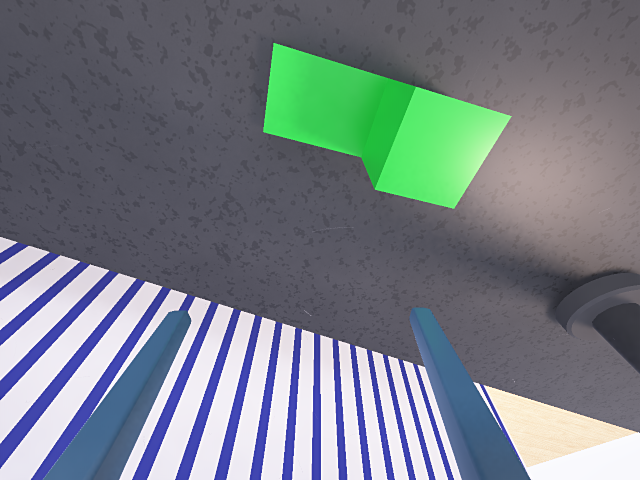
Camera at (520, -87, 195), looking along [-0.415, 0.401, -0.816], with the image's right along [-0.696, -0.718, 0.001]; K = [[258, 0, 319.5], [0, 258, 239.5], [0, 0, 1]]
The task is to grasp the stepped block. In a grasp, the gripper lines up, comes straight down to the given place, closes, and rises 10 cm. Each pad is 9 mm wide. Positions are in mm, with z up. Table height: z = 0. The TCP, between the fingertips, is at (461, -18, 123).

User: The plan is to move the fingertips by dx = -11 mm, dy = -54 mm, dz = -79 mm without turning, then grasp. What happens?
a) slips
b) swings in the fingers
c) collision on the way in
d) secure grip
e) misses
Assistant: a

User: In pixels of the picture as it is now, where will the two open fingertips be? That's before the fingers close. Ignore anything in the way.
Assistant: (302, 179) and (458, 177)

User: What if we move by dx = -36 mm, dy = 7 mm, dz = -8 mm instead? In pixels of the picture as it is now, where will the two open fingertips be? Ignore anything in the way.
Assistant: (250, 341) and (431, 339)

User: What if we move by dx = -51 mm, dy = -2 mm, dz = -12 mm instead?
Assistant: (283, 339) and (457, 337)

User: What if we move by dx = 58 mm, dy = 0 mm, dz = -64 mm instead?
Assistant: (141, 169) and (316, 166)
